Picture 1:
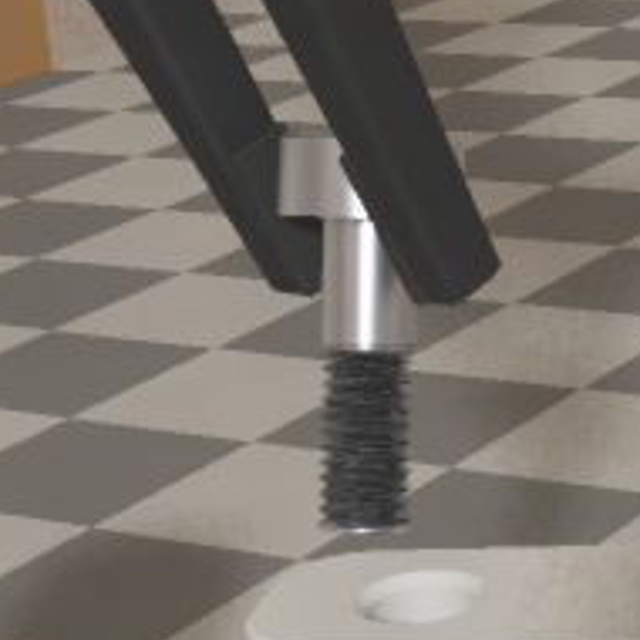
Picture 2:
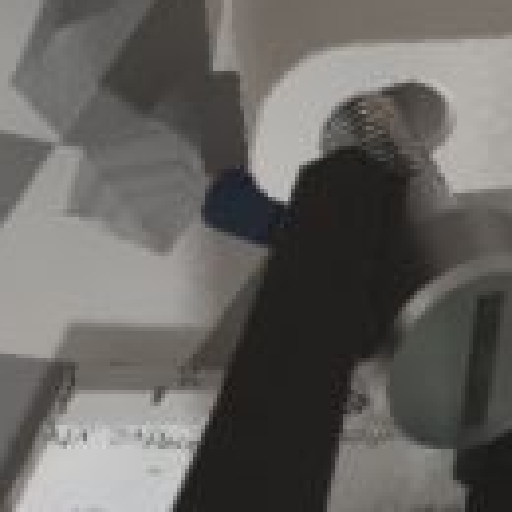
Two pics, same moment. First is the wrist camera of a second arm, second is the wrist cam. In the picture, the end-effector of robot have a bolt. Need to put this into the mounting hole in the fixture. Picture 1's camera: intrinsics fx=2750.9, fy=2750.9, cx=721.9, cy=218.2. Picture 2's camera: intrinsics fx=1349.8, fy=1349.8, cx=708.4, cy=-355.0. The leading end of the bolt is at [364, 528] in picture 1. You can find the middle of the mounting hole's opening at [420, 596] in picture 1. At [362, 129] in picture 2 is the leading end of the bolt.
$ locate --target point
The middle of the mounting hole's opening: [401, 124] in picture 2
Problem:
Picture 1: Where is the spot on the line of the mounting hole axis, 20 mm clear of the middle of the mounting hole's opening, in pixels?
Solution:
[400, 411]
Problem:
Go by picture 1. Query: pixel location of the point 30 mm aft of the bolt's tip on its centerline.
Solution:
[370, 238]
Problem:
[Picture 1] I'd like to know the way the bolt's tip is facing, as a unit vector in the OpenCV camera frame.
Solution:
[-0.02, 1.00, 0.01]
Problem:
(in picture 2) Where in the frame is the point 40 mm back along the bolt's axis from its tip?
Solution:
[478, 353]
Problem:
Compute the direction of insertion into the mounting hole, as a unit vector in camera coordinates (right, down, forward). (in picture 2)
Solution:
[-0.37, -0.44, 0.82]
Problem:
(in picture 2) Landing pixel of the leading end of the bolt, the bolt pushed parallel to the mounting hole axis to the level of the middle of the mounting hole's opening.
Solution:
[354, 95]
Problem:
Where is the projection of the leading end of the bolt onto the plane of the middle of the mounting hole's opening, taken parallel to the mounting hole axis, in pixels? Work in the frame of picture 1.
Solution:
[370, 578]
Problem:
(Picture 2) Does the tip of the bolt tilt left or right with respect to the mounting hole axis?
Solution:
left
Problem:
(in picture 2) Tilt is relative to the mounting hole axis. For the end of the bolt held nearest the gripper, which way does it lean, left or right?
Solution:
right
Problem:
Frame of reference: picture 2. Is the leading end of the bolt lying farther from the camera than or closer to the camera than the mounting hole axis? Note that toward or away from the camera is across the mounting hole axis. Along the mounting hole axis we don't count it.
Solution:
closer
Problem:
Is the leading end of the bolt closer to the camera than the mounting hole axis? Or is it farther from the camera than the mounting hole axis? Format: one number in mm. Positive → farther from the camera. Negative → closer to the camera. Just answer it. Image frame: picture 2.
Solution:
-7.0
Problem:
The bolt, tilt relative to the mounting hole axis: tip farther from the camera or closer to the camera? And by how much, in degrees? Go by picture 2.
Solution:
farther, 13°
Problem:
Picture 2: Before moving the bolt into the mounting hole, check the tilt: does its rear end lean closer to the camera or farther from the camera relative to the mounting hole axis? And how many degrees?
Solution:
closer, 13°
